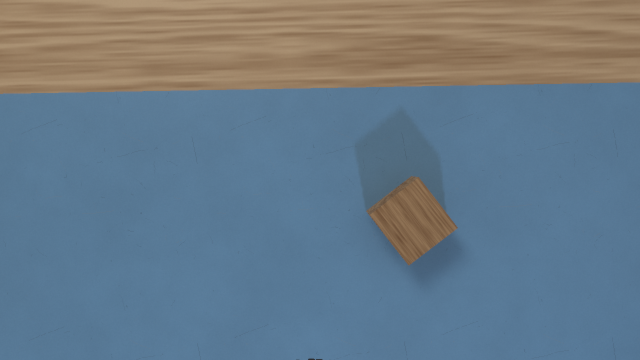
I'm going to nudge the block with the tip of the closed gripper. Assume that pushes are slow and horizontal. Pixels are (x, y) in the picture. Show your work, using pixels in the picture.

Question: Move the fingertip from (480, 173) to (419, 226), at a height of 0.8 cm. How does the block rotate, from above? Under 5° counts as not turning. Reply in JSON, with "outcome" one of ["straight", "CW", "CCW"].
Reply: Center of mass: (410, 219)
Looking along the push, its line passes 1.0 cm left of the center of mass.
Pushing on the left turns it clockwise.
Answer: {"outcome": "CW"}
